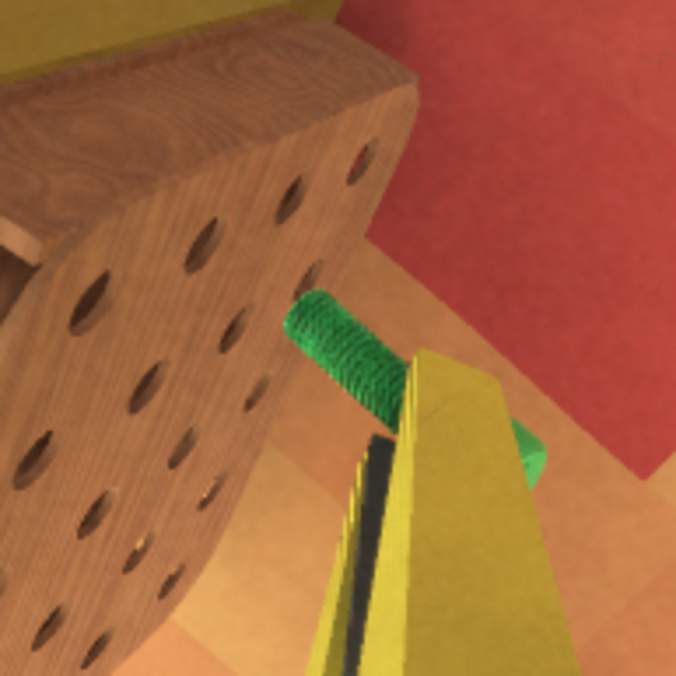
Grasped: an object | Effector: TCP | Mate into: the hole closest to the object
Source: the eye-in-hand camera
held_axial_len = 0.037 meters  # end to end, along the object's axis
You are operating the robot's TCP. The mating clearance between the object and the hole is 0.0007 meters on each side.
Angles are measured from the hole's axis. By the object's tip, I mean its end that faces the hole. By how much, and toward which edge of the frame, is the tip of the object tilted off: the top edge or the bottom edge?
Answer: 8° toward the top edge
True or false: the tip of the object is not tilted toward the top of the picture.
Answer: False
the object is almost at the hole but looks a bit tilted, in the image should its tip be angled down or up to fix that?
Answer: its tip should be angled down.
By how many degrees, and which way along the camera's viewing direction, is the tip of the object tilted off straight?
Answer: 14° away from the camera
